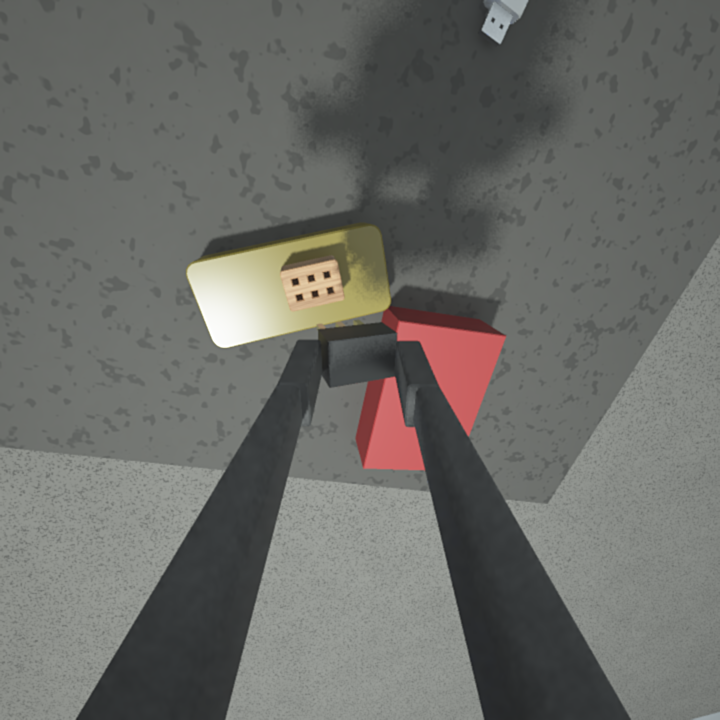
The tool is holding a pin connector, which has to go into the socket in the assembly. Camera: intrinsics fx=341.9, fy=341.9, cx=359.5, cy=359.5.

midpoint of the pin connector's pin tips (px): [338, 333]
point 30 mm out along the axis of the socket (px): [316, 301]
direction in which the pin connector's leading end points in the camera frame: [-0.35, -0.38, 0.86]

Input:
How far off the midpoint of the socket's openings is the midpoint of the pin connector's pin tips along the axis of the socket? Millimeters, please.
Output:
Hard to tell when looking along the axis: about 32 to 51 mm. A side view would settle it.
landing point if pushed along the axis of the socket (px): [329, 308]

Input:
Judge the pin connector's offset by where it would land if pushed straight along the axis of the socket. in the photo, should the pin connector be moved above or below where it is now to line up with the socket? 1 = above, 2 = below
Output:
1

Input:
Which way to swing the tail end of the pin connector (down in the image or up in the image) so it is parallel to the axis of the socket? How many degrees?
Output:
0°

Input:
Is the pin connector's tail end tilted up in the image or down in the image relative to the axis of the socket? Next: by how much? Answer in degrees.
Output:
0°

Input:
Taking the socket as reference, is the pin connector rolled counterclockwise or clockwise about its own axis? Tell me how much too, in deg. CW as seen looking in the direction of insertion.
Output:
clockwise, 11°

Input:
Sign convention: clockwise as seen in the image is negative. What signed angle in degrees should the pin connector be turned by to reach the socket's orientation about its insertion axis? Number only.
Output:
11

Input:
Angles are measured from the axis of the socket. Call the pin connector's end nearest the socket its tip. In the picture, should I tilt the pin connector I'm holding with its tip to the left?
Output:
No

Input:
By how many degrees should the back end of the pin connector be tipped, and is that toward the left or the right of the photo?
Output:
11°, toward the left.

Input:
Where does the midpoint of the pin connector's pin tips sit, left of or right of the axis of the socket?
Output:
right

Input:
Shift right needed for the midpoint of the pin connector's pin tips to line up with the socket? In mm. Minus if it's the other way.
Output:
-7.8
